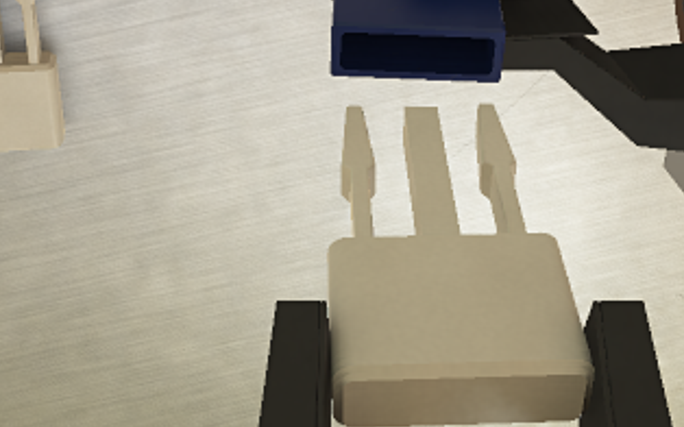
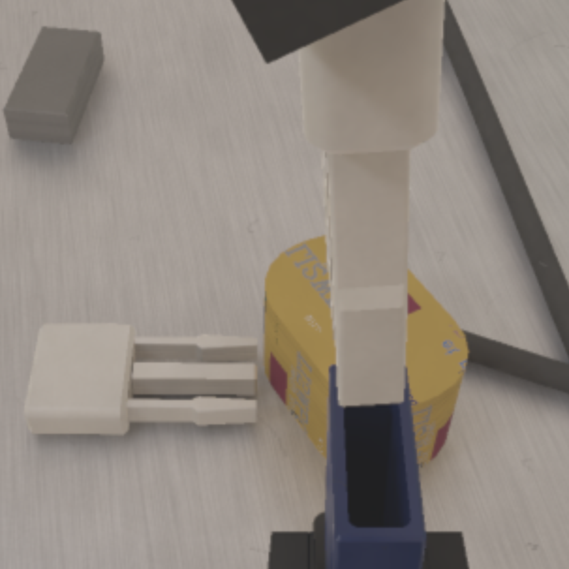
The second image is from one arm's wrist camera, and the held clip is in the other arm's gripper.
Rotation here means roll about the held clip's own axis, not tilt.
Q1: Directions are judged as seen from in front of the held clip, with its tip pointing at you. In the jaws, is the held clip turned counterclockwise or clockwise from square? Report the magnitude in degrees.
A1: Counterclockwise, 1°
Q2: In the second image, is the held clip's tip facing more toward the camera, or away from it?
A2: Away
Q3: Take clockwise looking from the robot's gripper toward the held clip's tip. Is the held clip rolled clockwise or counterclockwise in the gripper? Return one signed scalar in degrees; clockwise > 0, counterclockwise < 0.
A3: 1
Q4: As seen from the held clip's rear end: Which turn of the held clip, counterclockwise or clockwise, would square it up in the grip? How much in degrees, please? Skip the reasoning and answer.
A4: Counterclockwise, 1°
